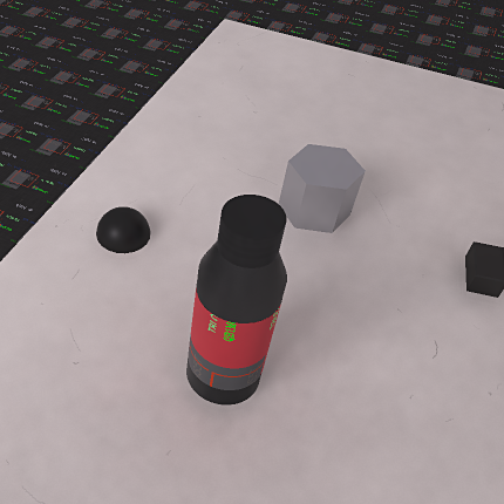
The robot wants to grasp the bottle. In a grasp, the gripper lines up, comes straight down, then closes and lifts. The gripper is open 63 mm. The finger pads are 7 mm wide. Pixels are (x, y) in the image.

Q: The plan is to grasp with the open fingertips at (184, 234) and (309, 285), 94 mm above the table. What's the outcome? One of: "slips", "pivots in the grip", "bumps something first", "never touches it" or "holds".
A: holds
